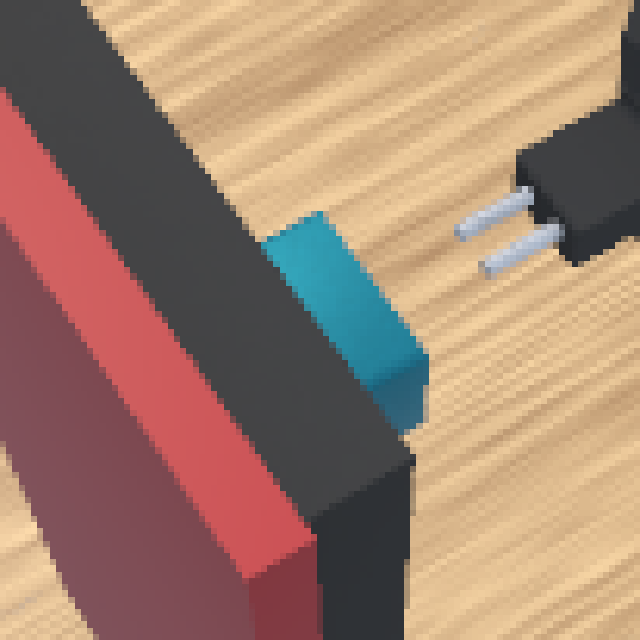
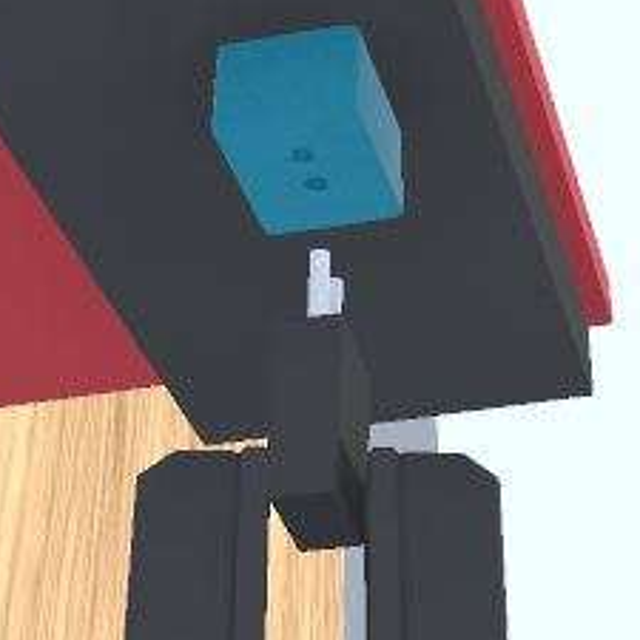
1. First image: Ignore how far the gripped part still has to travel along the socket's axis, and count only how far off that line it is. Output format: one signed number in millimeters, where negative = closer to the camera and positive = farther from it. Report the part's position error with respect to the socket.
-1.3
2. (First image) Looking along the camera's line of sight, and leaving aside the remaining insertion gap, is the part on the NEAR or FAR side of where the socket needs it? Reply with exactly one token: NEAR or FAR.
NEAR
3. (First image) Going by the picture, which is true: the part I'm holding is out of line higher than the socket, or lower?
higher
